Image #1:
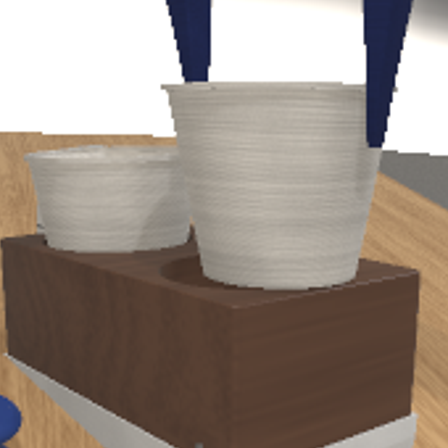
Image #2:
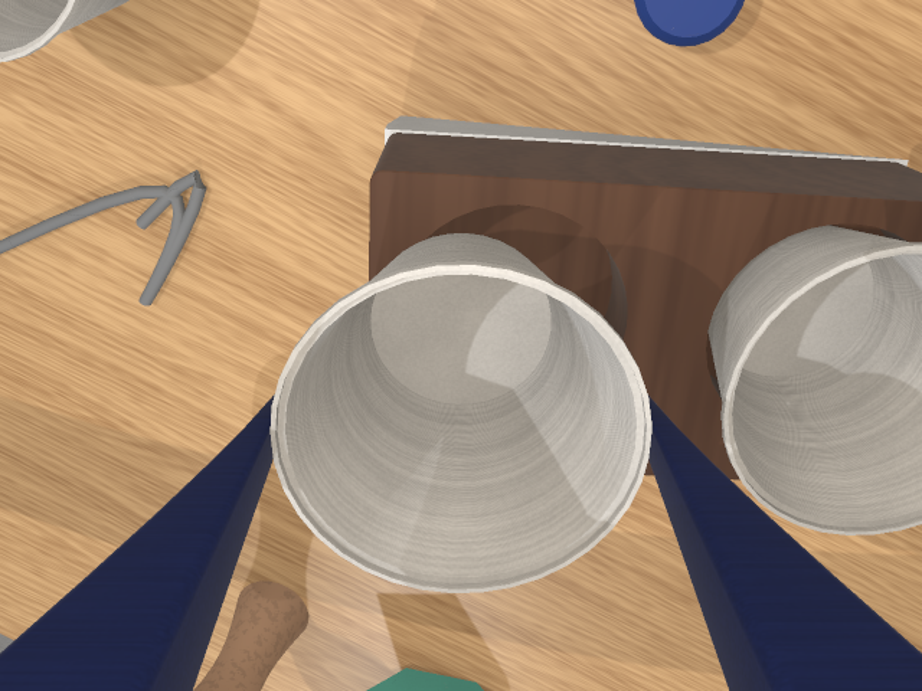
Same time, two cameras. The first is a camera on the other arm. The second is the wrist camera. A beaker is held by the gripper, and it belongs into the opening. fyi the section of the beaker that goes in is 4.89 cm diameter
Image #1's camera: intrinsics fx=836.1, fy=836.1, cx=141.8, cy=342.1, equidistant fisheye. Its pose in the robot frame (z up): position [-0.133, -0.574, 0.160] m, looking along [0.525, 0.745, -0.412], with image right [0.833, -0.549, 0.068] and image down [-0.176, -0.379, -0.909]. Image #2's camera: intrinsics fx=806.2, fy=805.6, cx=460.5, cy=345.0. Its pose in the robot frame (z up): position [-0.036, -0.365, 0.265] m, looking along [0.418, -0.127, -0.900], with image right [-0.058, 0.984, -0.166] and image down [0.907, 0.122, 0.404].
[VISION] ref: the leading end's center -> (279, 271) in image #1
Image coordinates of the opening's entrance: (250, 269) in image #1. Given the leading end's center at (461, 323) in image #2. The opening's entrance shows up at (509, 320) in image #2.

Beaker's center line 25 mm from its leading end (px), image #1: (279, 194)
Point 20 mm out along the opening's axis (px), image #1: (250, 209)
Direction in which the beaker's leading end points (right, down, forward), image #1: [0.02, 0.96, 0.28]
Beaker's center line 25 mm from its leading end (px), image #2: (461, 365)
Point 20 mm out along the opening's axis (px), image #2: (513, 352)
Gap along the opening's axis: 1.1 mm
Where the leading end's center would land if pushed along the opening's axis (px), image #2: (461, 321)
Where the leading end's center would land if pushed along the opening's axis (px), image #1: (279, 275)

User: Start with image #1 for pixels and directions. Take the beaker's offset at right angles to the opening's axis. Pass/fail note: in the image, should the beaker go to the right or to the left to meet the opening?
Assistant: To the left

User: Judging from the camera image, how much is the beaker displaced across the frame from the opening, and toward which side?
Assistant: 9.3 mm toward the right

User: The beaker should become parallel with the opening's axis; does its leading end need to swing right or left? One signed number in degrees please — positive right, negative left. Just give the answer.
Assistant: 0

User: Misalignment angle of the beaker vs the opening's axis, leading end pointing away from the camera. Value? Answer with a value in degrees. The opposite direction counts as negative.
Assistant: 0

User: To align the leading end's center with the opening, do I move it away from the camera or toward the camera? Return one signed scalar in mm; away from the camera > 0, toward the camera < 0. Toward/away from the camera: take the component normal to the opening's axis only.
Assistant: 8.6

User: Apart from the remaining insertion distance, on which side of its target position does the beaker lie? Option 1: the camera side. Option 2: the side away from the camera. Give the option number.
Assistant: 1
